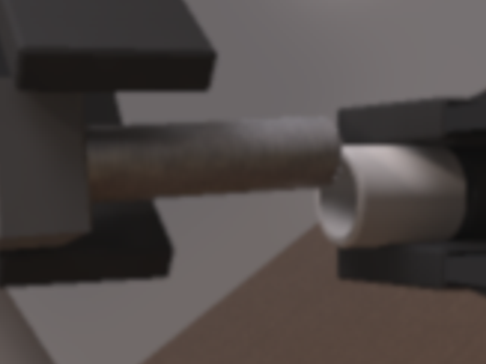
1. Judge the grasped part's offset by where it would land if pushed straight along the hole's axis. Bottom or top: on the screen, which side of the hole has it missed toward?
top
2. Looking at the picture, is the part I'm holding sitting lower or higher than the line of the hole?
higher
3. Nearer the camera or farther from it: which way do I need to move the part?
Farther from it.
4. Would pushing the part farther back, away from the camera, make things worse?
No
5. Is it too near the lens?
Yes
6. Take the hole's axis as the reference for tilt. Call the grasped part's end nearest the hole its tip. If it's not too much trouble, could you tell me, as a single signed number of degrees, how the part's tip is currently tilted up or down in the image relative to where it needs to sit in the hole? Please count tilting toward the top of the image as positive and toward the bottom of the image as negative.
+2°
